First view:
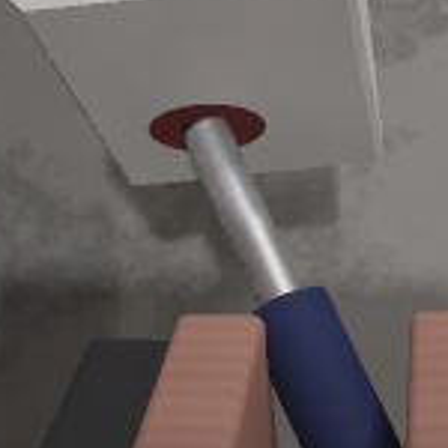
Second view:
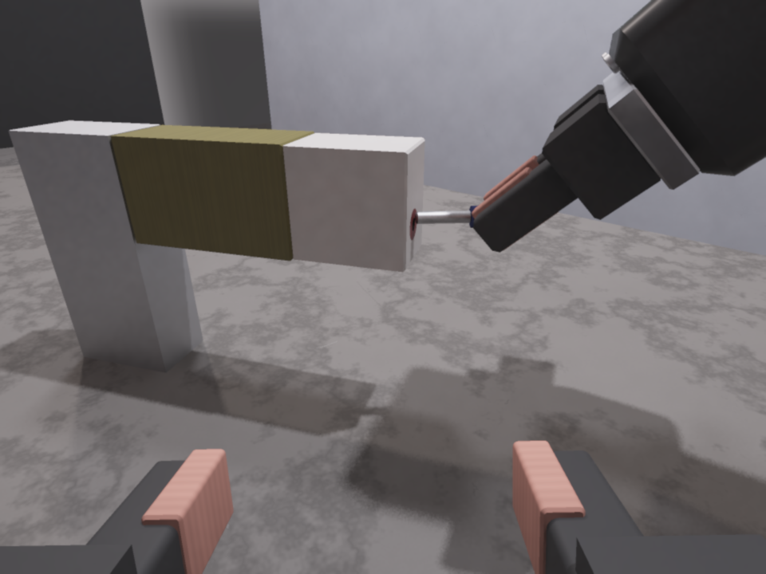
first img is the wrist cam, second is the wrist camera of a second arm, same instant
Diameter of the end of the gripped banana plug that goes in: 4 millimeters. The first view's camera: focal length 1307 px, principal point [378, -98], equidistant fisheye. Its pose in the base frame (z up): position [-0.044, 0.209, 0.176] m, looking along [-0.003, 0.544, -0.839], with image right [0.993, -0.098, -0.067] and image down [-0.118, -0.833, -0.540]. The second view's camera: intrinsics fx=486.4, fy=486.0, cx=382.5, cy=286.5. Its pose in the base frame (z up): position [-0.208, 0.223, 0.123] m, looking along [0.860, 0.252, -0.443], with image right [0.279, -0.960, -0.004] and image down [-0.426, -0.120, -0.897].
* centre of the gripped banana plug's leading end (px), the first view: [203, 124]
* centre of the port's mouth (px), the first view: [207, 128]
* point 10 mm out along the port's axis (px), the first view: [212, 235]
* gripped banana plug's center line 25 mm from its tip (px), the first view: [321, 384]
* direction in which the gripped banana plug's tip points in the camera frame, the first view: [-0.42, -0.75, 0.51]
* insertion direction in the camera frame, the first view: [-0.10, -0.83, 0.54]
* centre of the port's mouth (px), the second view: [413, 224]
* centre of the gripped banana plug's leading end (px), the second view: [415, 217]
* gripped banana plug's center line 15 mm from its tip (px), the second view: [461, 217]
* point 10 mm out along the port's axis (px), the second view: [444, 227]
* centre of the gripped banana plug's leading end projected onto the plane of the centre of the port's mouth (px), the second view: [413, 217]
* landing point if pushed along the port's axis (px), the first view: [203, 118]

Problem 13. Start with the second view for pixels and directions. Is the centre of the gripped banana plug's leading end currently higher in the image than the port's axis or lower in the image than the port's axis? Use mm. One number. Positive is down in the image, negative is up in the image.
-2.1

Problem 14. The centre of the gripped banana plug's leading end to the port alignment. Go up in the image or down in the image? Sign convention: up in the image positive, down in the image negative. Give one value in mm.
-2.1

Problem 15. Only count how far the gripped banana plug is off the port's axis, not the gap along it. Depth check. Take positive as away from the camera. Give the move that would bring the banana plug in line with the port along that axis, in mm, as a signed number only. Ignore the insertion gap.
+0.7

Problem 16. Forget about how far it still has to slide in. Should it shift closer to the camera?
No

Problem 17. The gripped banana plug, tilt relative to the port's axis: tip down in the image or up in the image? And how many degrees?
down, 6 degrees

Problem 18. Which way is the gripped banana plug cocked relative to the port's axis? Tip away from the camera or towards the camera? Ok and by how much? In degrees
towards, 19 degrees

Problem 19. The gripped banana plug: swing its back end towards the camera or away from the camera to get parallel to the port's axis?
towards

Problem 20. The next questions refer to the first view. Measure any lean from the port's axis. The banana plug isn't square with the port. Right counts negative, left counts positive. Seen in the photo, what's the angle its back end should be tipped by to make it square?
19°

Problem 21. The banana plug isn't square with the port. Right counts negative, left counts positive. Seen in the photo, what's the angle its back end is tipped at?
-19°
